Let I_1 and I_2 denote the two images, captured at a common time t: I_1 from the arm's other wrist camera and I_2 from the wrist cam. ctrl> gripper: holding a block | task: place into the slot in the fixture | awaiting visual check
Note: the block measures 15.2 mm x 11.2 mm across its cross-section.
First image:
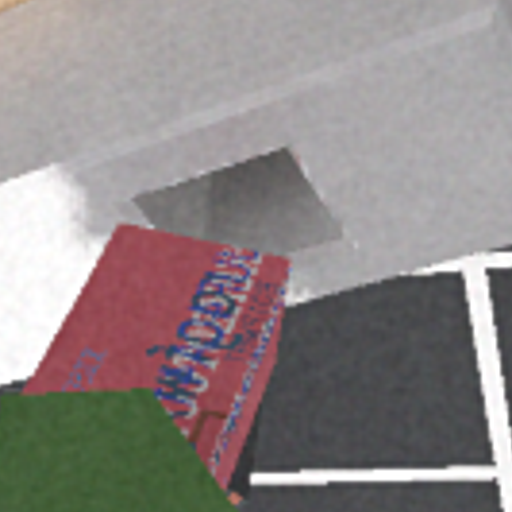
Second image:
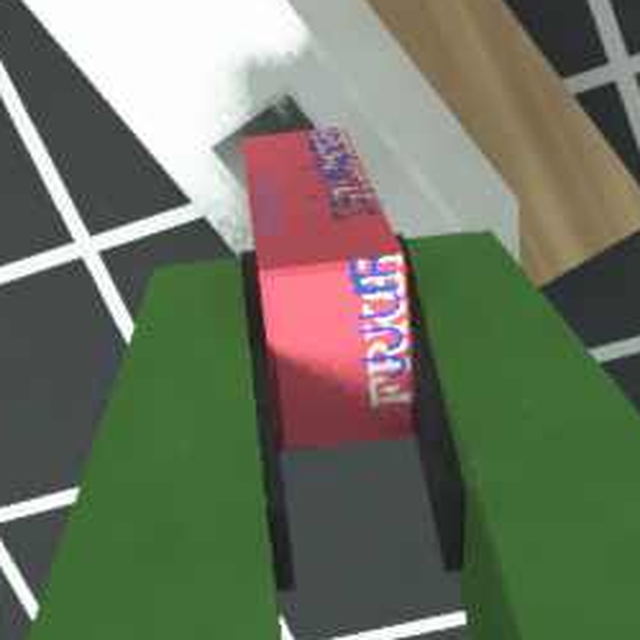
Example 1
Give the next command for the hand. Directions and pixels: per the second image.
Tilt the block's rear end 8° to the left and 12° away from the viewer, pivoting on its leading end. Turn it 32° anticlockwise, as seen from its rear end. Move the block 1.9 mm to the left and 3.0 mm away from the viewer. Then slide it straight in.
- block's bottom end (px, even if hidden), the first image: (199, 289)
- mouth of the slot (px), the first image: (235, 226)
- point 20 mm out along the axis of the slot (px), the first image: (206, 391)
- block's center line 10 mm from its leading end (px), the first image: (168, 355)
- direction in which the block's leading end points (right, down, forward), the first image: [0.36, -0.60, 0.71]
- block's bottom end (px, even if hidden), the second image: (298, 197)
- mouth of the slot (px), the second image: (288, 176)
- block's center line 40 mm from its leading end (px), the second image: (332, 326)
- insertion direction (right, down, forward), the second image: [0.16, -0.41, 0.90]
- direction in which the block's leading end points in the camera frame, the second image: [-0.03, -0.26, 0.97]
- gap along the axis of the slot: 11.1 mm
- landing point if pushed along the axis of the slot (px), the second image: (310, 159)
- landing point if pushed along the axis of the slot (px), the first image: (216, 201)

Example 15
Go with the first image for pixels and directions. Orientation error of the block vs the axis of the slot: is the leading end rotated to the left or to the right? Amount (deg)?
right, 9°

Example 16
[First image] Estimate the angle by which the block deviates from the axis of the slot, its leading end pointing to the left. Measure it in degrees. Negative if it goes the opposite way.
-9
